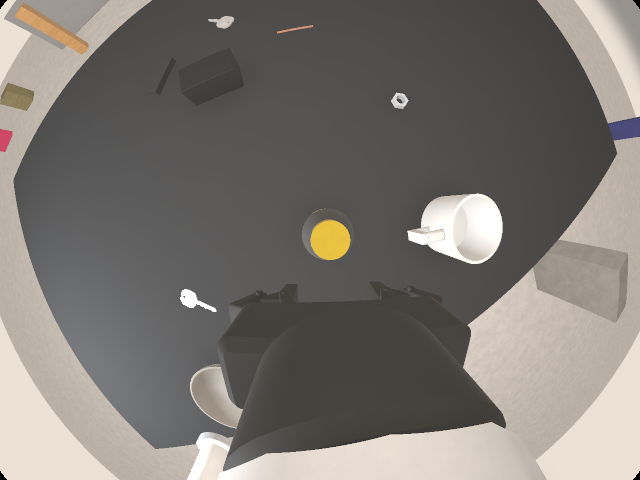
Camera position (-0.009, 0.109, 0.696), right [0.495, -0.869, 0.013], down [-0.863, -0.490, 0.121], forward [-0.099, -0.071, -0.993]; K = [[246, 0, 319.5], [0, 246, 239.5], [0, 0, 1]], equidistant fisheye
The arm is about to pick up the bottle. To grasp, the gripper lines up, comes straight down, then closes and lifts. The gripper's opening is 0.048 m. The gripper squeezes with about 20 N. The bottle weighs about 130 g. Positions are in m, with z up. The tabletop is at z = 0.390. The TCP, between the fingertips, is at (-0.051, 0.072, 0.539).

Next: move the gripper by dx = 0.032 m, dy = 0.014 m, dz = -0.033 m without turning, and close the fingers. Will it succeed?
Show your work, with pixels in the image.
Open fingertips: (304, 237) and (365, 235)
Their height above the table: 0.117 m
Way in: clear.
The fingers overlap it by 0.019 m from their tips.
Width at the pads: 0.028 m
Once gripped, the pads press on it head-on.
Weight: about 130 g
Center of mass: (326, 231), 0.001 m horizontally from the middle of where it's gripped
The pads can hold that.
Answer: Yes.

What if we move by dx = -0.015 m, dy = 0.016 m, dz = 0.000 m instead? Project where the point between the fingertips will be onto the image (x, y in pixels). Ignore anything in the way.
(301, 300)

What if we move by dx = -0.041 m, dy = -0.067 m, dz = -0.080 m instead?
(362, 327)

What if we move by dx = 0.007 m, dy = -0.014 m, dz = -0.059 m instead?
(346, 272)

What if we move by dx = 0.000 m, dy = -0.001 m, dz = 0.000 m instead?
(335, 294)
